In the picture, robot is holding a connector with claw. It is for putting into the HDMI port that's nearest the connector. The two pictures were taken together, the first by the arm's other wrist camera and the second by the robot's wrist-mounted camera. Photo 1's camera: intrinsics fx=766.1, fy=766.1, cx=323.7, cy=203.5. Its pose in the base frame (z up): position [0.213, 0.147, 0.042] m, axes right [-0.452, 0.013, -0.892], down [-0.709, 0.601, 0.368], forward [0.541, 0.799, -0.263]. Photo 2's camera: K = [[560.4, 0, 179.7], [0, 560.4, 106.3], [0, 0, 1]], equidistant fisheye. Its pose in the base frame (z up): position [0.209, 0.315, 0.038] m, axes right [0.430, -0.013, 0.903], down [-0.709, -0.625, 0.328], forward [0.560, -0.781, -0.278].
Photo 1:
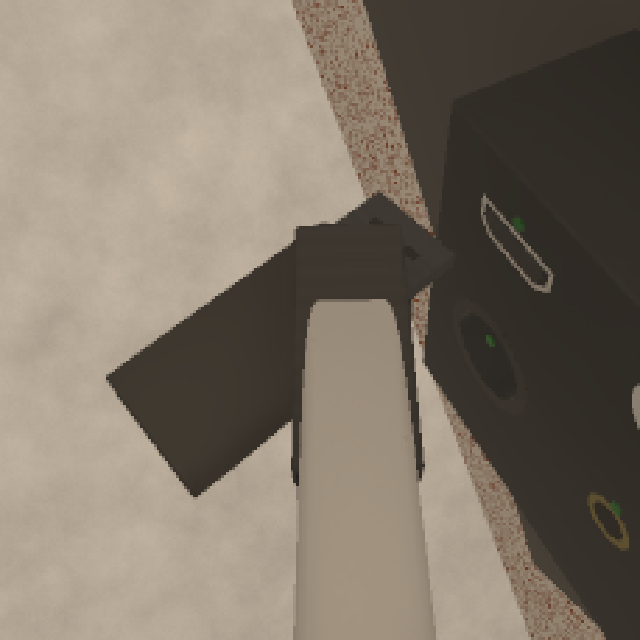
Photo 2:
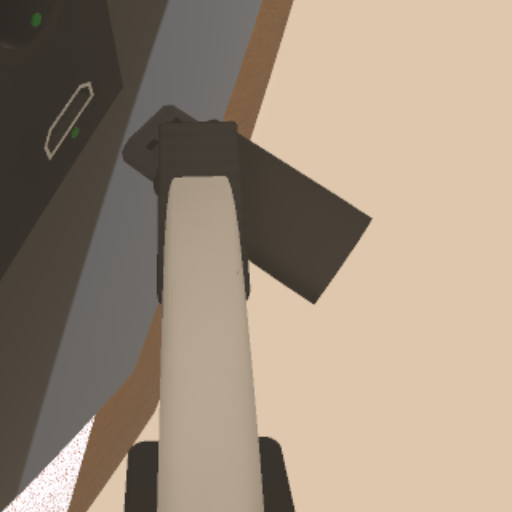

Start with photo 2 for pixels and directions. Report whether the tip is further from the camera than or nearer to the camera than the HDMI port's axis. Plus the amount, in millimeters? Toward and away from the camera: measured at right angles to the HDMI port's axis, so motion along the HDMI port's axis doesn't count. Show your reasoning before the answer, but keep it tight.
Photo 2: tip at x=146, y=128, HDMI port at x=68, y=116
Photo 1: tip at x=415, y=230, HDMI port at x=514, y=247
Let g be the gap along the axis, d the offset away from photo 2's camera, and s the offset downward in photo 2
s ≈ -3.2 mm
In photo 2 it looks 14.2 mm out along the axis: 0.9 g + 0.44 d + 0.01 s = 14.2
In photo 1 it looks -7.5 mm across the axis (down is positive): -0.83 d + 0.56 s = -7.5
Solving: g = 12.5 mm, d = 6.9 mm
Answer: further, 6.9 mm

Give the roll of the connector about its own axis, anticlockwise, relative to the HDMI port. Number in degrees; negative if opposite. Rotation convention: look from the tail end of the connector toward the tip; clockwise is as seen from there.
-3

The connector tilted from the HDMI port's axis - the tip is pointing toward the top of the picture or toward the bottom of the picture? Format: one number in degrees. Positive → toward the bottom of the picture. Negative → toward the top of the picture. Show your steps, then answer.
Tip at x=146, y=128
30 mm back along its center line: x=282, y=219
If it were straight, that would be at x=301, y=187
The difference has a component of 37.0 px toward the bottom of the picture
At about 5.88 px/mm, that's 37.0 / 5.88 = 6.3 mm
Its tail end leans asin(6.3 / 30) = 12° that way, so its tip points toward the top of the picture
Answer: -12

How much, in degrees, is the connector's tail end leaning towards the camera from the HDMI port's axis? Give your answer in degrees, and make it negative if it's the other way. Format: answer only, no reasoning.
7

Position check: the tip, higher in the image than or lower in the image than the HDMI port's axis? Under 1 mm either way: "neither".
higher

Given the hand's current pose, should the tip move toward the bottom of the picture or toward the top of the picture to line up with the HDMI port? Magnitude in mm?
down, 3.2 mm
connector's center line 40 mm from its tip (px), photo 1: x=167, y=421
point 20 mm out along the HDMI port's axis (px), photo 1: x=388, y=305
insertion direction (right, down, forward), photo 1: [0.89, -0.37, 0.26]
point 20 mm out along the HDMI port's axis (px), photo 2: x=167, y=156
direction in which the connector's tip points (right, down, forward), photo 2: [-0.77, -0.49, 0.41]
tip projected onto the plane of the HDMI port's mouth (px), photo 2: x=89, y=106
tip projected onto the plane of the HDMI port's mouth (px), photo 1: x=493, y=196
